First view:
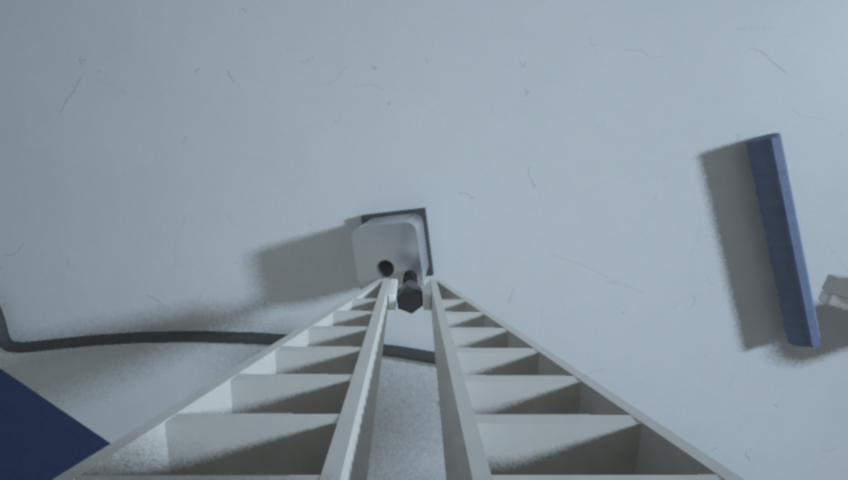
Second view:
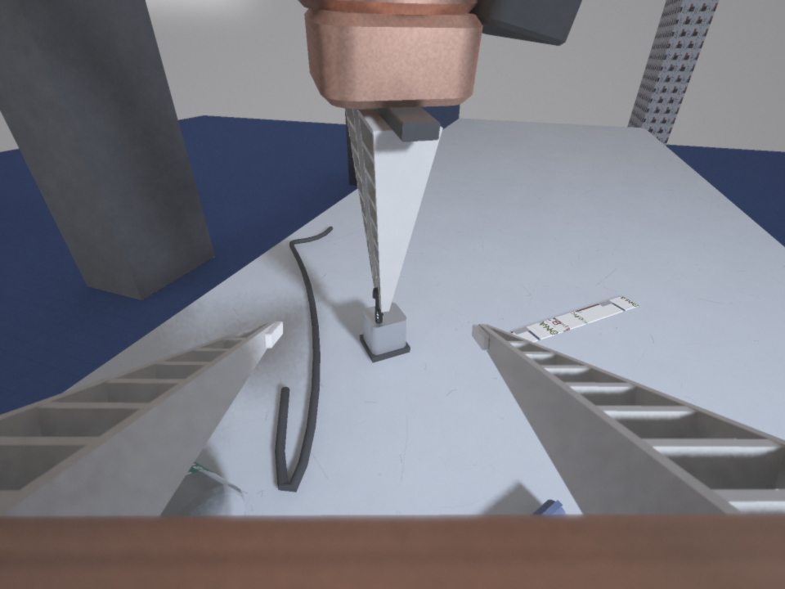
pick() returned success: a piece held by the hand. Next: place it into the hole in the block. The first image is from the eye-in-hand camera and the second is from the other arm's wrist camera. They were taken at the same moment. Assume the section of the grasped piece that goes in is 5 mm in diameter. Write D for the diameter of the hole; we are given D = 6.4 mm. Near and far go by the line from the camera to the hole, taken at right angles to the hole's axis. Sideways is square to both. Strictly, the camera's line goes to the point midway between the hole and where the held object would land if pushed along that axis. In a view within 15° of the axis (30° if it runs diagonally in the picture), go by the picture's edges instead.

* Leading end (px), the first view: (410, 276)
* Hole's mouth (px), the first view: (385, 268)
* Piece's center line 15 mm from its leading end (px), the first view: (409, 289)
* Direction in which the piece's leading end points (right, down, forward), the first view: [-0.03, -0.21, 0.98]
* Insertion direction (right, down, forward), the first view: [0.09, -0.20, 0.98]
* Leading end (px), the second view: (378, 321)
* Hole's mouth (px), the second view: (378, 314)
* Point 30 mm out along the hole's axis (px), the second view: (377, 275)
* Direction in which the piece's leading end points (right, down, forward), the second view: [-0.03, 0.78, 0.63]
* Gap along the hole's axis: 1.3 mm
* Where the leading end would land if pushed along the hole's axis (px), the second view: (378, 323)
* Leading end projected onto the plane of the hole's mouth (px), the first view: (410, 275)
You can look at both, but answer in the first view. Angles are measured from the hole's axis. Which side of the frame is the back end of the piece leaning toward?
Right
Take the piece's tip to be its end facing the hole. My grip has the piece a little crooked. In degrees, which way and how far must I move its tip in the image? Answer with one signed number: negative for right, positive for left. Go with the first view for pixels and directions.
-6°
